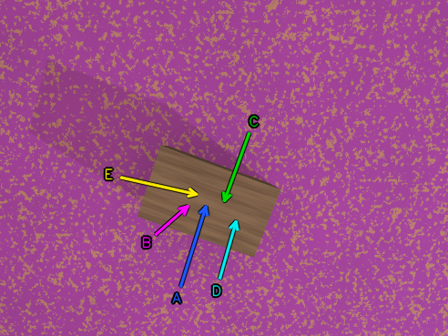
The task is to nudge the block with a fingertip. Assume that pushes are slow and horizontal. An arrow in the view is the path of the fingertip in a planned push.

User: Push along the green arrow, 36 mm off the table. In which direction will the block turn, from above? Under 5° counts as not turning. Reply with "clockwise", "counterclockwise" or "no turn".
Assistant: clockwise

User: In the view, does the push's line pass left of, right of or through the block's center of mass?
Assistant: Right of it

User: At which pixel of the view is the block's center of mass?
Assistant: [209, 198]

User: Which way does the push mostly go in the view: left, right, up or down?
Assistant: down

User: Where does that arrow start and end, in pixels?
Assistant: From [249, 133] to [224, 200]
